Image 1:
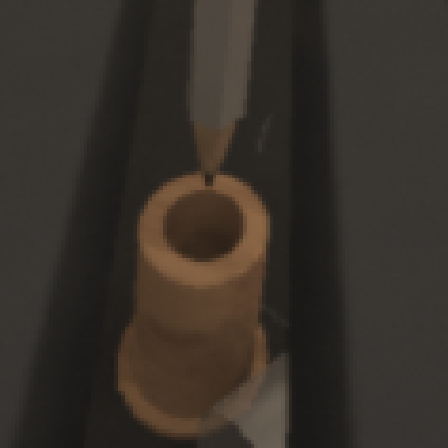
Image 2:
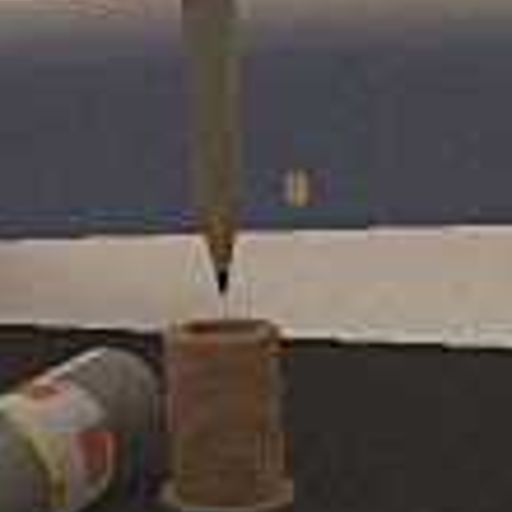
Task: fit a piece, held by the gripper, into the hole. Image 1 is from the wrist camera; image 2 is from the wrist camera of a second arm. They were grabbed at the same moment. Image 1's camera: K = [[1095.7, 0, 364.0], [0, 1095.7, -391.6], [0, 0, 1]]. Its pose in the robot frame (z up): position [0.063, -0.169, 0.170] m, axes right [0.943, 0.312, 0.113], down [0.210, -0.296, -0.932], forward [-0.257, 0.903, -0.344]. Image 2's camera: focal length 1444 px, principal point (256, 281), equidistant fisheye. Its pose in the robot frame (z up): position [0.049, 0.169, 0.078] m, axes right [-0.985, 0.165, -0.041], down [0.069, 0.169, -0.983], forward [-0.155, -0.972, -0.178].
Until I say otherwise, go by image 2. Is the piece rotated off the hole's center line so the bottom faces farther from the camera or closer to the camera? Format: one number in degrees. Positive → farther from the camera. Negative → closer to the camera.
0
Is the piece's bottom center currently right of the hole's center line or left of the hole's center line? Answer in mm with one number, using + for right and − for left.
+0.6
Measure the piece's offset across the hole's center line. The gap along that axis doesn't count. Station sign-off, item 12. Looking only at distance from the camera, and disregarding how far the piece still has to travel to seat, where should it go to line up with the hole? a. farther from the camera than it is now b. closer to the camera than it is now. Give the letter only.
a
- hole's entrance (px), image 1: (204, 224)
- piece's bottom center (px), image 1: (208, 185)
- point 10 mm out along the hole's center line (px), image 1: (208, 172)
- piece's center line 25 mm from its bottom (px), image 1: (220, 49)
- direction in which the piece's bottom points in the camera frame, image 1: [-0.12, 0.93, 0.35]
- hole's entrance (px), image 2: (220, 328)
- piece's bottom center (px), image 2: (223, 294)
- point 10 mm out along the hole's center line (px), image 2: (218, 267)
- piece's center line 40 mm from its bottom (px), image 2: (211, 42)
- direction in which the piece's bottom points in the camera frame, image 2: [0.05, 0.98, 0.17]
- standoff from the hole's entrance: 5.8 mm
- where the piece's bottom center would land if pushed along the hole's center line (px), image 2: (224, 330)
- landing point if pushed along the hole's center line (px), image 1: (206, 215)
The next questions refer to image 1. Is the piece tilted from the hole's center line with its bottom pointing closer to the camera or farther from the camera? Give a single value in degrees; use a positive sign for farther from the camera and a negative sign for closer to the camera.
0
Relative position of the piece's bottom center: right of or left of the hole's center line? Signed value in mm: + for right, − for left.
+0.1
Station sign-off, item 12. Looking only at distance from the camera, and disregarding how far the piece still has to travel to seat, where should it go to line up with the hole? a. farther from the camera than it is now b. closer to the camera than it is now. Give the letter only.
b
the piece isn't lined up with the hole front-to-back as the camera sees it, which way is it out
back, away from the camera
